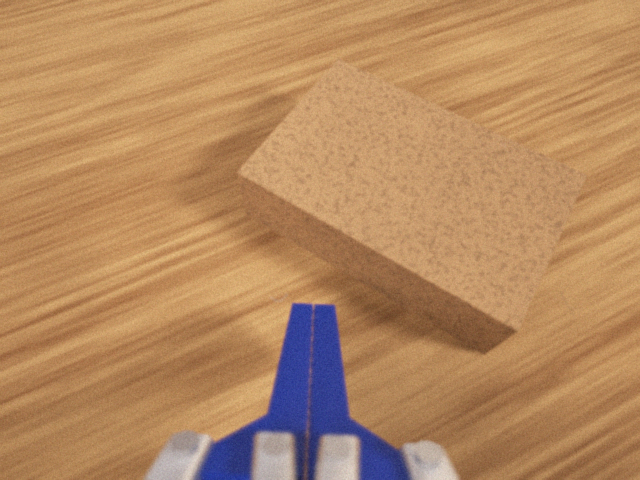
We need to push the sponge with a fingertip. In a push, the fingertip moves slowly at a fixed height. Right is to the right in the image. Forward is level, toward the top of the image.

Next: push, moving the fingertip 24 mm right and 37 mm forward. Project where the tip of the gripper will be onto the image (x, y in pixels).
(386, 220)

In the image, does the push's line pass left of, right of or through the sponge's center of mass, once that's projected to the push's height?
Through it

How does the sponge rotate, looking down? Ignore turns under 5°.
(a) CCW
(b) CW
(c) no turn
c

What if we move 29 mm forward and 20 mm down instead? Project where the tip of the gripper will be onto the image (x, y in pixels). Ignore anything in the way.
(312, 266)

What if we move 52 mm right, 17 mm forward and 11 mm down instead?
(474, 291)
